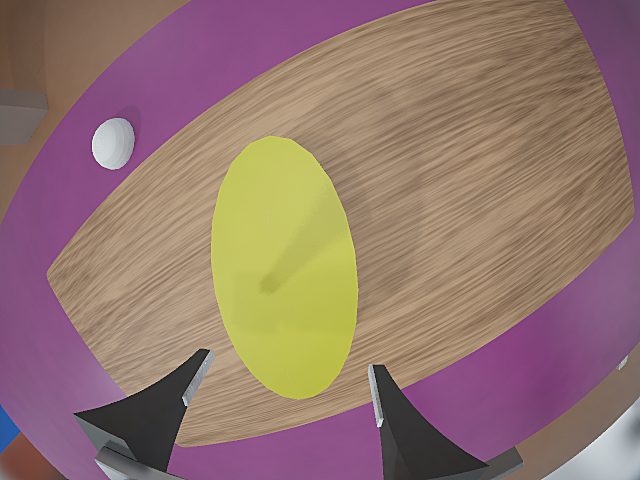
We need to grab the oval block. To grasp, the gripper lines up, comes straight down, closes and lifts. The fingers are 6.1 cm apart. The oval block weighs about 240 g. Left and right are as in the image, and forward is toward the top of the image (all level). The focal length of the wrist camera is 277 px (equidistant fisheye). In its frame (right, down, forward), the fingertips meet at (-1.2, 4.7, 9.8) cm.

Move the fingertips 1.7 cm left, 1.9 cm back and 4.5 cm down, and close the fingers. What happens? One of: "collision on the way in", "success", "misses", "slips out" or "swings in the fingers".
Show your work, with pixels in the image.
Open fingertips: (220, 331) and (325, 342)
Their height above the table: 1.9 cm
Way in: a finger hits the oval block at (326, 364).
Answer: collision on the way in

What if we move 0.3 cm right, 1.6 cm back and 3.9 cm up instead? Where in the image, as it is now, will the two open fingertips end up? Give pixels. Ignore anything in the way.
(196, 456) and (384, 475)

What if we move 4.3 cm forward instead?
(196, 249) and (377, 262)

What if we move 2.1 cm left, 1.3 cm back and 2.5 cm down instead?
(197, 341) and (315, 356)

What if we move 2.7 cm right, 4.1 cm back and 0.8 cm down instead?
(288, 413) and (410, 414)
